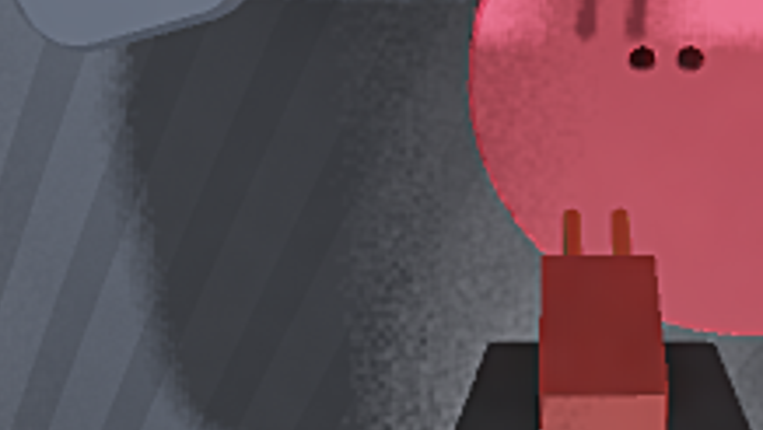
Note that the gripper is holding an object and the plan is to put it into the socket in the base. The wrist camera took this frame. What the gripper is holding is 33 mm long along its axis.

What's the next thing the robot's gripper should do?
Swing the object's back end 4° away from the camera, pivoting on its tip. Shift the object 8 mm right and 14 mm toward the camera. Then push it straight in.
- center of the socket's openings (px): (666, 58)
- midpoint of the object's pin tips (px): (595, 216)
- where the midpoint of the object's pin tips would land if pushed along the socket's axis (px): (594, 170)
